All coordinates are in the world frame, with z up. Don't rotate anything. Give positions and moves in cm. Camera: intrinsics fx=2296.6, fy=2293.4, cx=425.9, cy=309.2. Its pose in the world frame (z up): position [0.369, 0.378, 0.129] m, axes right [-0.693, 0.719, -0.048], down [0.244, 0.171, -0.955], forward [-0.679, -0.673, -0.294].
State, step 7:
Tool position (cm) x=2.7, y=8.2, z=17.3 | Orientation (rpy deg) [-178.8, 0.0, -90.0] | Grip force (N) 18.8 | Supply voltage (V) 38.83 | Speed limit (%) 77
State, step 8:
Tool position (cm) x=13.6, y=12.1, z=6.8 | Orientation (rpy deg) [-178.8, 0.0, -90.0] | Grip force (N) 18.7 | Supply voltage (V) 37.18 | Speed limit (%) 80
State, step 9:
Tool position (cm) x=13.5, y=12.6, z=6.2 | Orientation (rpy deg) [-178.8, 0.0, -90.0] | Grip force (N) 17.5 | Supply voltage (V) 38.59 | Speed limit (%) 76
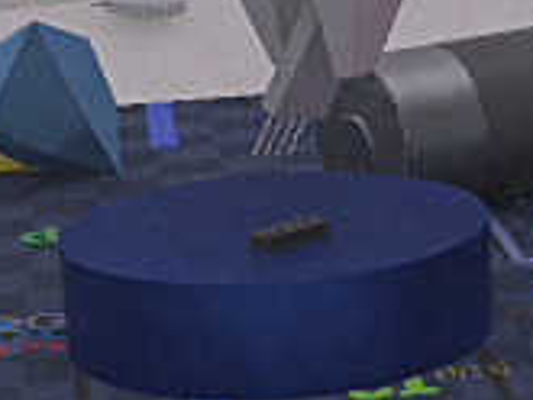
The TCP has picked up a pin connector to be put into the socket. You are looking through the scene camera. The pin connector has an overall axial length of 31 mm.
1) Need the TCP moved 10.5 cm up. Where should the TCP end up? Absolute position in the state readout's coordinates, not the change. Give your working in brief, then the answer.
Now at x=13.5, y=12.6, z=6.2
Move by x=0.0, y=0.0, z=10.5
x: 13.5 + 0.0 = 13.5
y: 12.6 + 0.0 = 12.6
z: 6.2 + 10.5 = 16.7
Final answer: x=13.5, y=12.6, z=16.7
